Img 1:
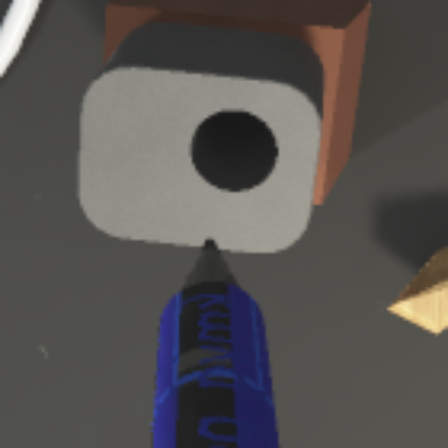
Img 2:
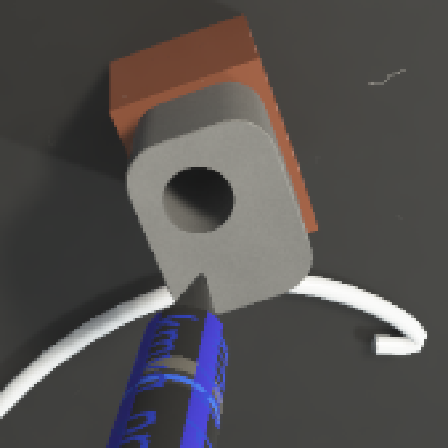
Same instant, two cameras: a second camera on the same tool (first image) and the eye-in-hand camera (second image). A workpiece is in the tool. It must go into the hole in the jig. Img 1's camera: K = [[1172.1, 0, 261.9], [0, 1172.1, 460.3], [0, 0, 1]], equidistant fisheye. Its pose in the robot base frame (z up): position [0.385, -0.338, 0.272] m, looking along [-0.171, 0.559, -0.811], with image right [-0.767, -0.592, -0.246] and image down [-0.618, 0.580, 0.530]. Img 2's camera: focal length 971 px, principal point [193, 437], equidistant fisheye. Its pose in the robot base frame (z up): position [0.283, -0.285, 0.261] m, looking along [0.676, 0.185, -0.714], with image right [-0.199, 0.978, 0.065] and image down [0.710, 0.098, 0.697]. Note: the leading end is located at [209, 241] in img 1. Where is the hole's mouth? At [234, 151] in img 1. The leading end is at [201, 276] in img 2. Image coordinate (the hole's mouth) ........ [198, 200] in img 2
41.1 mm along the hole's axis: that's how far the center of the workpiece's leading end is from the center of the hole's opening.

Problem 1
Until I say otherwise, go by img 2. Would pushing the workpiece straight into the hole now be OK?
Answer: No. Tilt the workpiece's rear end 5° right and 5° farther from the camera, pivoting on its leading end. Then slide it straight in.
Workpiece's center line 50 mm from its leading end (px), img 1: [213, 399]
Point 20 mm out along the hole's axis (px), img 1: [223, 189]
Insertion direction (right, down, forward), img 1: [0.07, -0.56, 0.82]
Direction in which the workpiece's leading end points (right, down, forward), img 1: [-0.05, -0.53, 0.85]
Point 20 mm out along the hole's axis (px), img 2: [198, 234]
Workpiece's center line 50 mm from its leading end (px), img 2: [173, 400]
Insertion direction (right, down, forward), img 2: [0.00, -0.57, 0.82]
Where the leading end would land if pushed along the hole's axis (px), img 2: [200, 200]
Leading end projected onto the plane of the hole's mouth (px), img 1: [233, 153]
